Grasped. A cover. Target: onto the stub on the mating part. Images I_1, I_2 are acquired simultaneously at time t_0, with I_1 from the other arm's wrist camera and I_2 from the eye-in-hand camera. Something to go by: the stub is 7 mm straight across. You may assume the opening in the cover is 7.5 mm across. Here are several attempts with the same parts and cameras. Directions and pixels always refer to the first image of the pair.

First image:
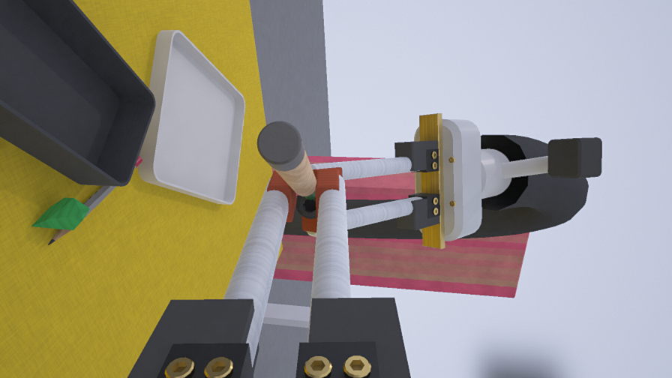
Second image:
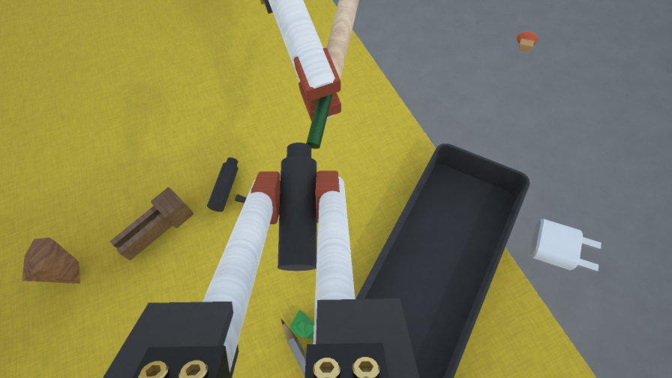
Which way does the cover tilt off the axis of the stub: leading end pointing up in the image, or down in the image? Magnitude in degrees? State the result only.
down, 13°
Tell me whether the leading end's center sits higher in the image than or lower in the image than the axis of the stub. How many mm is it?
lower, 6.4 mm

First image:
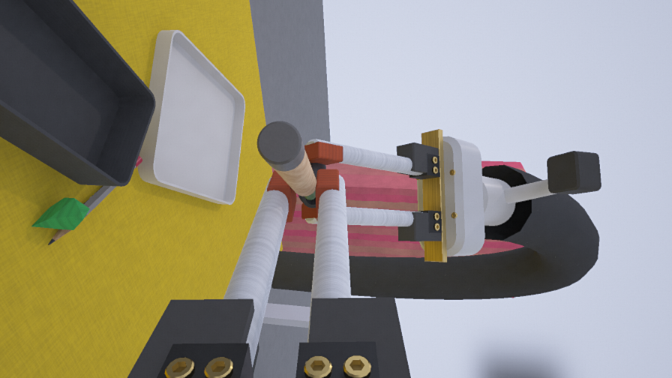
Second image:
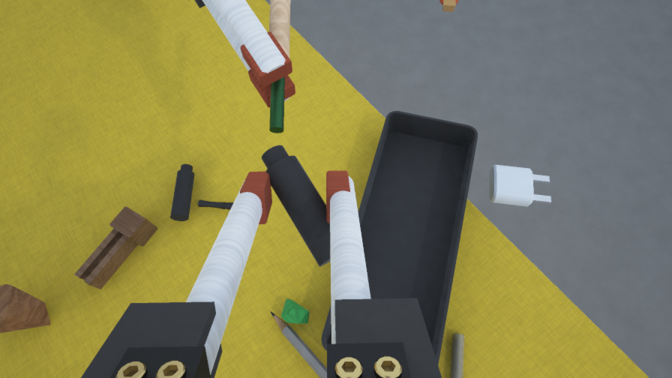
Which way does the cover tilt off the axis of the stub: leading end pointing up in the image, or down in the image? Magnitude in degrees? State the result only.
down, 31°
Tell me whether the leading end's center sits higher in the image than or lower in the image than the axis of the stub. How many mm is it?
lower, 1.7 mm

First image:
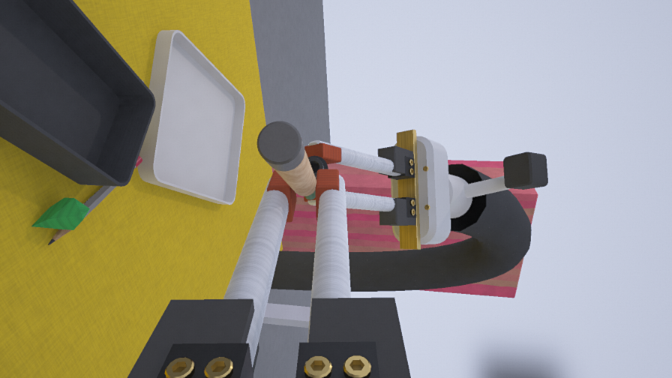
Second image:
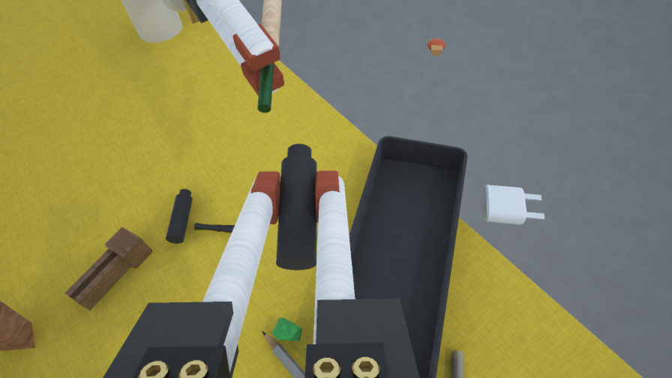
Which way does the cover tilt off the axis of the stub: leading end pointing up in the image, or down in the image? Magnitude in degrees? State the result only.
0°
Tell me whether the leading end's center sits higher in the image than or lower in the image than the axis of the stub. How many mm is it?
higher, 19.1 mm

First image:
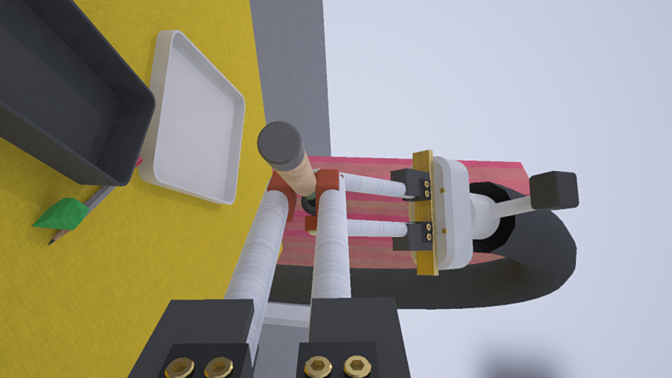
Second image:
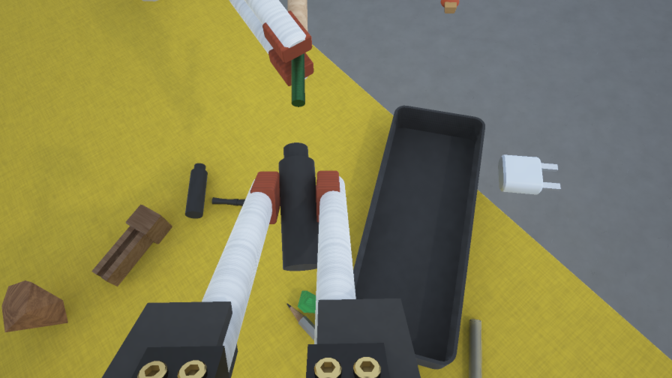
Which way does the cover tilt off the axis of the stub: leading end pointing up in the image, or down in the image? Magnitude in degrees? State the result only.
down, 3°
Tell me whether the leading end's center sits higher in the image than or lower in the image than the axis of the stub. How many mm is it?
lower, 1.5 mm

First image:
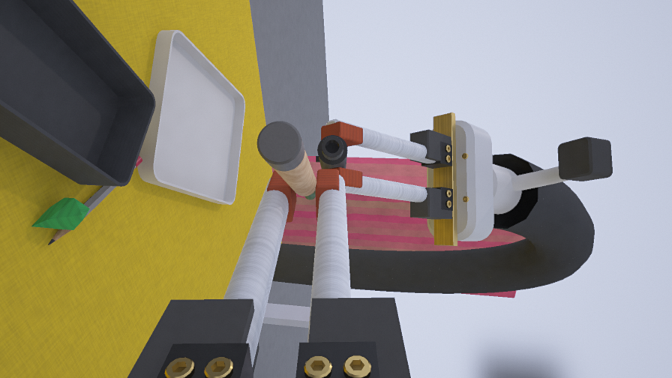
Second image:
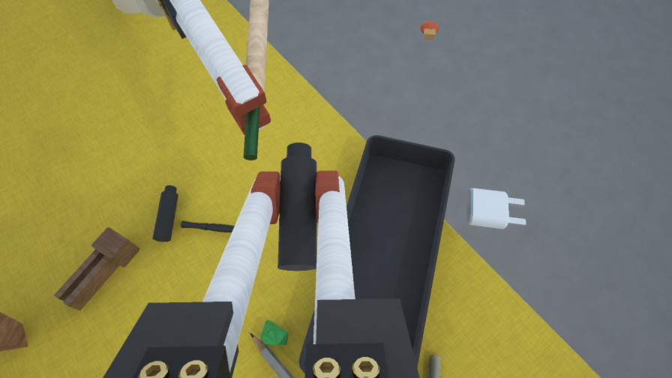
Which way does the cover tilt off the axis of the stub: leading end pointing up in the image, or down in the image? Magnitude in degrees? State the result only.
0°
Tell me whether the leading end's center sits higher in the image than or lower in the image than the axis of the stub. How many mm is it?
higher, 25.6 mm

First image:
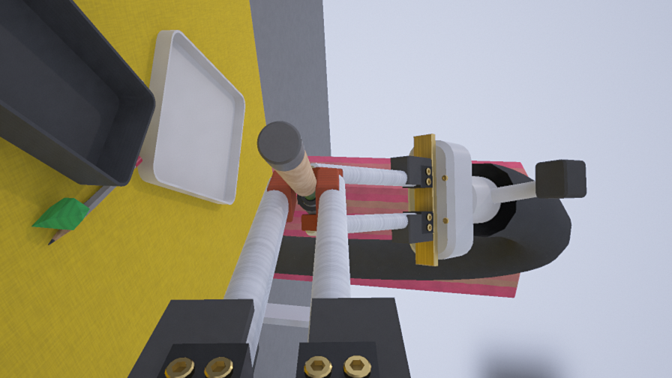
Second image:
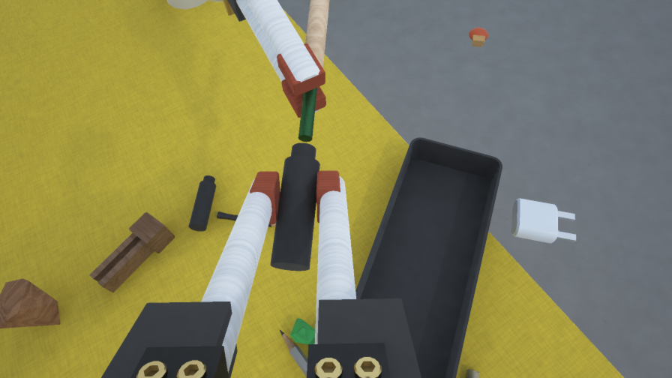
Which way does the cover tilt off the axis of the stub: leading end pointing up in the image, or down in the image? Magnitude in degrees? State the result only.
up, 1°
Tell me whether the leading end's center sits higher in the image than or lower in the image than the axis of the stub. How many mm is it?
0.0 mm
